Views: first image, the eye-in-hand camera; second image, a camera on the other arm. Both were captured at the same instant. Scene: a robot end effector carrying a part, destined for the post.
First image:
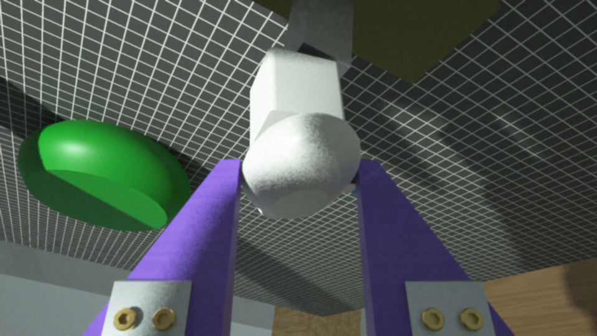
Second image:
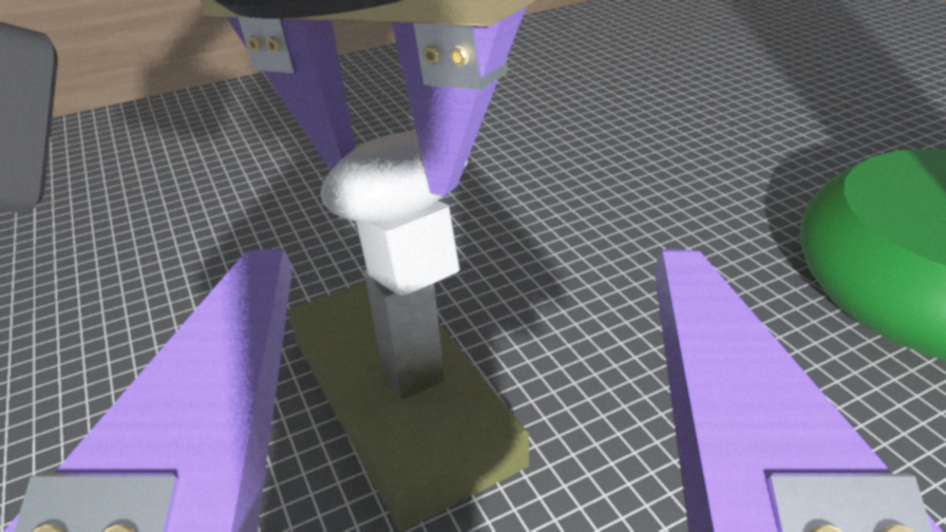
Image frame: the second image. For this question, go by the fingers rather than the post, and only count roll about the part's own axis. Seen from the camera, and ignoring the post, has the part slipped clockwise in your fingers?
Yes

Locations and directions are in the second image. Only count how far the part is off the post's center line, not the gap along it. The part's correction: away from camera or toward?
Away from the camera.

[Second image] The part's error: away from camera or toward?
Toward the camera.

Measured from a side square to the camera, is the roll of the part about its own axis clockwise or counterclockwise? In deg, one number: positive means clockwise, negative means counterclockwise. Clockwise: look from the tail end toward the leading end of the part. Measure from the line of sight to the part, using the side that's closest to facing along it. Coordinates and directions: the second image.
-26

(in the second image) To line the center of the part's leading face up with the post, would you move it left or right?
Left

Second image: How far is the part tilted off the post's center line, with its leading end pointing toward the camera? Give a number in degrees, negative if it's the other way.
9

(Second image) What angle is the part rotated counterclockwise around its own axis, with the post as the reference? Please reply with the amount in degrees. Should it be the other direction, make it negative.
7

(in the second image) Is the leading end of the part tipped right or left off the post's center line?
Right

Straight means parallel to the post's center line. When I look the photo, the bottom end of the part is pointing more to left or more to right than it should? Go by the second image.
right
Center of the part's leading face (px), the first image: (292, 77)
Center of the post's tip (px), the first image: (313, 72)
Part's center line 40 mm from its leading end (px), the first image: (299, 193)
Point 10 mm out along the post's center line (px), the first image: (311, 95)
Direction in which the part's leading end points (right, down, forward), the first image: [-0.05, -0.89, 0.46]
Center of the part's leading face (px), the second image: (413, 272)
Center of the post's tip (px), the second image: (398, 274)
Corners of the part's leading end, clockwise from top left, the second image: (367, 274), (424, 249), (461, 270), (401, 297)
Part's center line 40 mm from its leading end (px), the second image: (389, 154)
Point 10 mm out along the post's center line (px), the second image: (394, 249)
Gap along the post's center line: 3 mm
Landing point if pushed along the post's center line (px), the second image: (414, 280)
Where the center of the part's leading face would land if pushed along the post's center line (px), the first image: (293, 70)

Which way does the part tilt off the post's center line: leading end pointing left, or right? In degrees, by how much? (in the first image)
Left, 9°
